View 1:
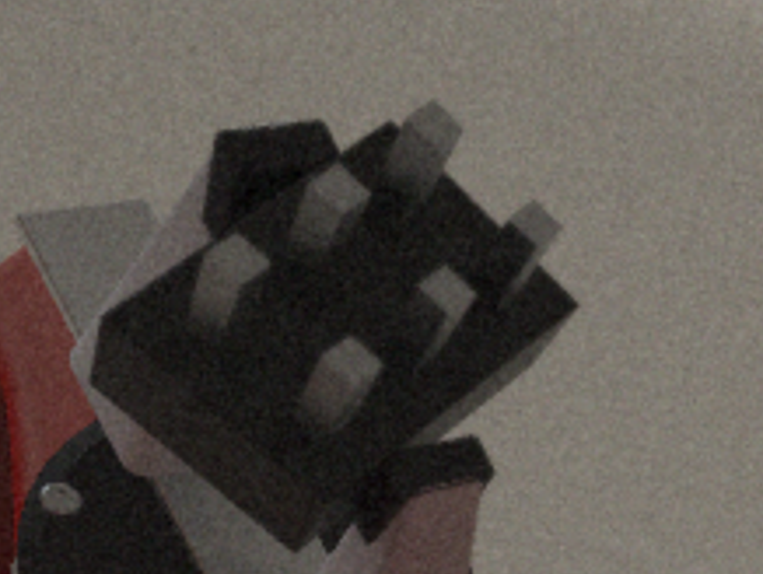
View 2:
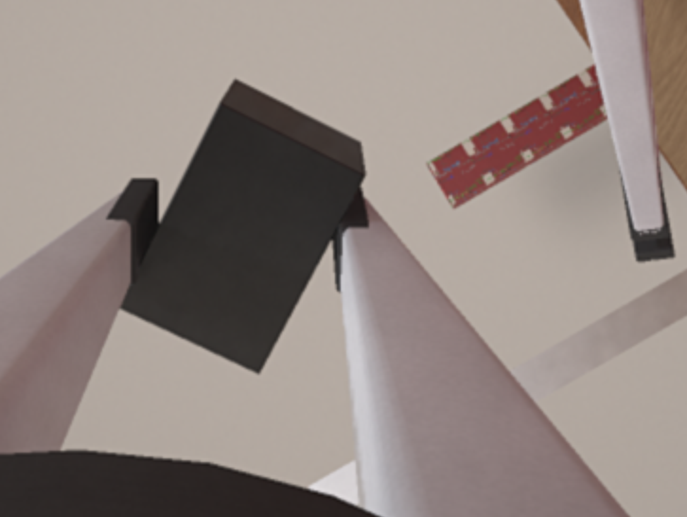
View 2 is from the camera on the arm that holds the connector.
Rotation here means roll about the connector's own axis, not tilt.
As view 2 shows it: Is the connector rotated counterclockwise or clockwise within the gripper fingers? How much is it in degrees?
25° clockwise
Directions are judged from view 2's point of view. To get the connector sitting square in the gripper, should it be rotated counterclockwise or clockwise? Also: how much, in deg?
25° counterclockwise
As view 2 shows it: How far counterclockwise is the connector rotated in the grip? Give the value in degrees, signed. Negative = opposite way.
-25
